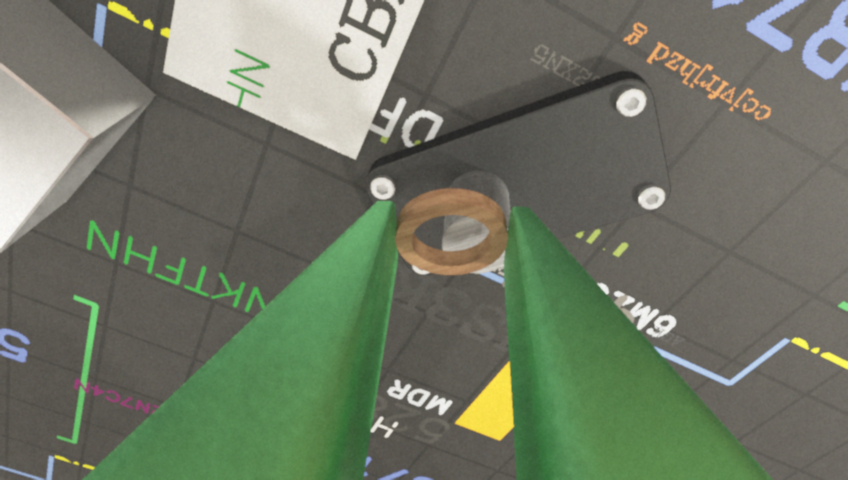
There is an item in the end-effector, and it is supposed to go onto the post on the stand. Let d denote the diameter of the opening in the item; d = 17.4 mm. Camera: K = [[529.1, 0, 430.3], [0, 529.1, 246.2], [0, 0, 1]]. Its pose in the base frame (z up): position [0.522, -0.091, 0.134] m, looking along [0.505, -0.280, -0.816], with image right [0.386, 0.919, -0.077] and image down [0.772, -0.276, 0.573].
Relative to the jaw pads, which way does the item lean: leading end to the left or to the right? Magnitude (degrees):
left, 3°

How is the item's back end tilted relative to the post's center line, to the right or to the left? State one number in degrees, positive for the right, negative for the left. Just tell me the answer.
3

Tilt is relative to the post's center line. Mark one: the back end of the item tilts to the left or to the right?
right

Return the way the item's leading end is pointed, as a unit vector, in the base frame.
[-0.28, 0.05, -0.96]

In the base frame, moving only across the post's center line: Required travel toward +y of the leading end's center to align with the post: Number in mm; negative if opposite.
2

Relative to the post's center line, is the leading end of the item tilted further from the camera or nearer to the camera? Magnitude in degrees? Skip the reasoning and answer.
nearer, 16°

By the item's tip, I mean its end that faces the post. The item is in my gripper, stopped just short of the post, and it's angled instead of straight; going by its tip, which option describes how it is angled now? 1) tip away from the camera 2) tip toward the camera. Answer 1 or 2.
2

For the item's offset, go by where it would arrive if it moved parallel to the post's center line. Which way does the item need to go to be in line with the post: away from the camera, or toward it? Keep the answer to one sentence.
It needs to go away from the camera.

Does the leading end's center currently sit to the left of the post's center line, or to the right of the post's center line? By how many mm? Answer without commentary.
left, 6 mm

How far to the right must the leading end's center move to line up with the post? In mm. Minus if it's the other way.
6

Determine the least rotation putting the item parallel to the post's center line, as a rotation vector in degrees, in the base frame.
[-3, -16, 0]
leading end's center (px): [451, 226]
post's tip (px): [477, 245]
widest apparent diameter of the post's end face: 71 px
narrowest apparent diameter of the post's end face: 58 px
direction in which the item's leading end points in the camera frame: [0.01, -0.78, 0.63]
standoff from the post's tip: 6 mm
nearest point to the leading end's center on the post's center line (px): [477, 261]
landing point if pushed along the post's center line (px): [452, 211]
